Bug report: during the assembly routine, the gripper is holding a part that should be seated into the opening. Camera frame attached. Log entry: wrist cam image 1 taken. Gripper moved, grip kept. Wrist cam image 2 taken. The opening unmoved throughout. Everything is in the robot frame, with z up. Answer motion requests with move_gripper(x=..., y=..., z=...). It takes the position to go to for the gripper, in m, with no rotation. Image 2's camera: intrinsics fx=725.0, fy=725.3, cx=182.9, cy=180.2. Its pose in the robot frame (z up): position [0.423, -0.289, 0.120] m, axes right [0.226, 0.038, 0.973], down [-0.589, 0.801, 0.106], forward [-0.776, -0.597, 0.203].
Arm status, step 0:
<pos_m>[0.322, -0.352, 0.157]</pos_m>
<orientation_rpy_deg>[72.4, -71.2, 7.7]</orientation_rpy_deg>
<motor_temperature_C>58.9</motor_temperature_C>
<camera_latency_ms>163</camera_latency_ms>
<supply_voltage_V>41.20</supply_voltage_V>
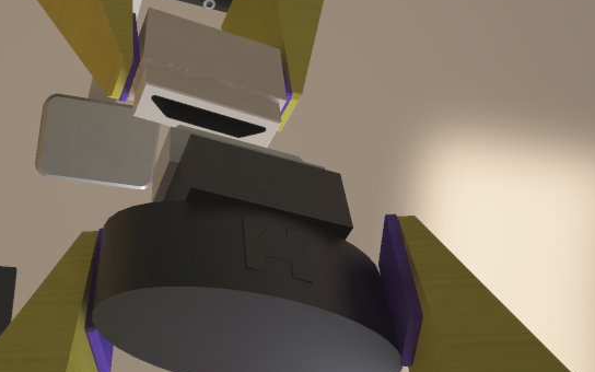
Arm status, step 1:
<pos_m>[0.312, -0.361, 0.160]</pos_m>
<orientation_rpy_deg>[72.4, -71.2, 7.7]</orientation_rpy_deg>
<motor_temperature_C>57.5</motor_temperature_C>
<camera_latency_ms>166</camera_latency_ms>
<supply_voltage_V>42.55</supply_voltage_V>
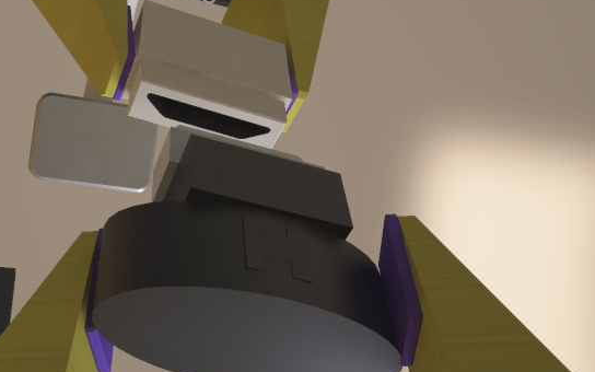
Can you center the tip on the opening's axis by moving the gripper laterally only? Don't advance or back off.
move_gripper(x=0.307, y=-0.361, z=0.154)
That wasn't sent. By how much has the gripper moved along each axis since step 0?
[-0.010, -0.009, 0.003]
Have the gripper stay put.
move_gripper(x=0.312, y=-0.361, z=0.160)
